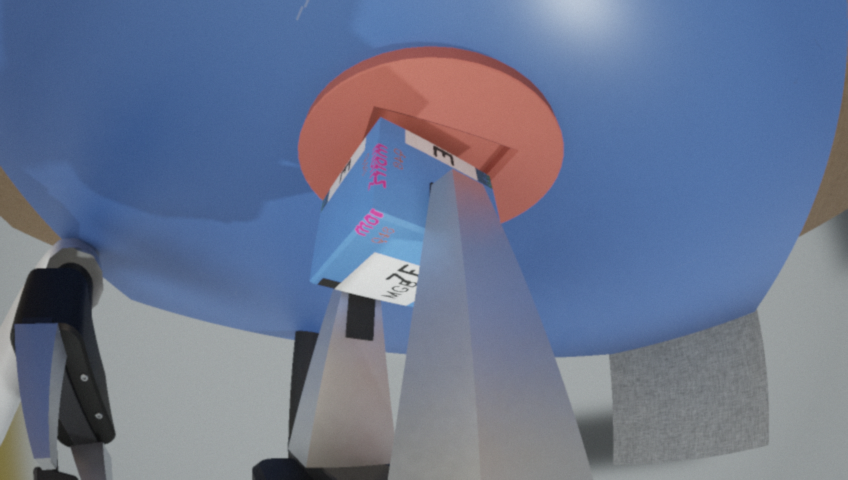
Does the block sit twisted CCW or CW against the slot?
It sits twisted 15° CW.
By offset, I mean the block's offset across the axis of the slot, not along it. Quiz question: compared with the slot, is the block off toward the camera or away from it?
Toward it
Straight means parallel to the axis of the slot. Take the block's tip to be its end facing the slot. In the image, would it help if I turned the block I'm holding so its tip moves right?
Yes
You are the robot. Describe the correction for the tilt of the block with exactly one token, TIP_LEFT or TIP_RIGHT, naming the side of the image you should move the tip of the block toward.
TIP_RIGHT
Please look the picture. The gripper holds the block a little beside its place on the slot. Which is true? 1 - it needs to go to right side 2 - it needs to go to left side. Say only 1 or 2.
1
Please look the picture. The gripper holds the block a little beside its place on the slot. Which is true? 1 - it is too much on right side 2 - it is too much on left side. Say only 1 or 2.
2
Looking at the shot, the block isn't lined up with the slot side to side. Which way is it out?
Left
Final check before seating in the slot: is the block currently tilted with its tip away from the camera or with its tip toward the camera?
It is tilted with its tip 6° away from the camera.
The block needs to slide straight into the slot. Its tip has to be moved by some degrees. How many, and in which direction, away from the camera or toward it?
6 degrees, toward the camera.
